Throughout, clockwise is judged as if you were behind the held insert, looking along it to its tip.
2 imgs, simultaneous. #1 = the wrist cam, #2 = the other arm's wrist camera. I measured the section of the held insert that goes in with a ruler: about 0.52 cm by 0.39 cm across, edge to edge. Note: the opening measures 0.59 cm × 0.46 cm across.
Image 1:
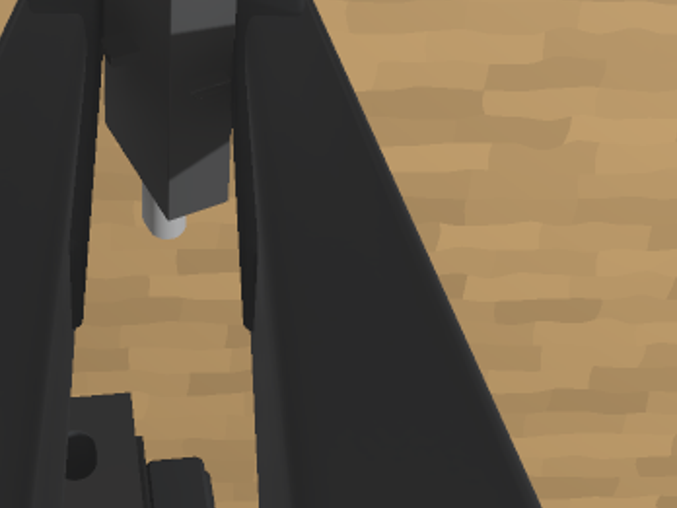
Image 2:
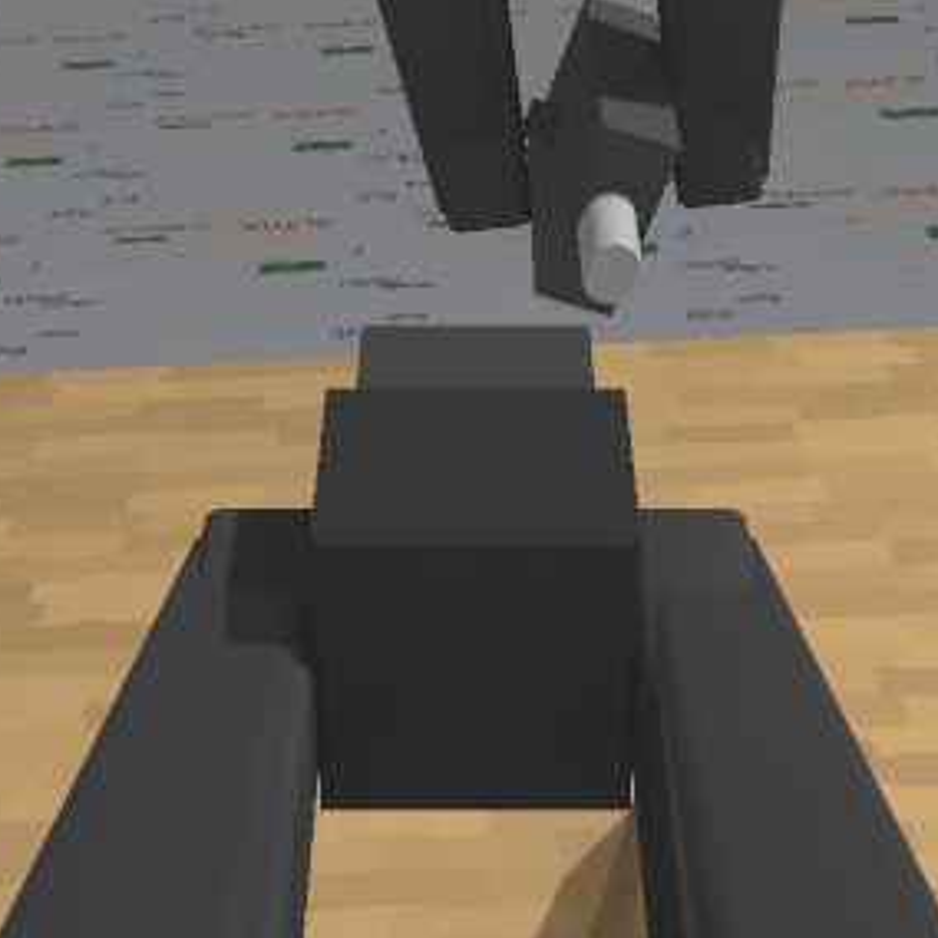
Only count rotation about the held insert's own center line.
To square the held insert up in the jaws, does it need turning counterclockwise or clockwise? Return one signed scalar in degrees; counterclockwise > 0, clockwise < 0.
-25.6
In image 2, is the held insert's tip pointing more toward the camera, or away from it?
toward
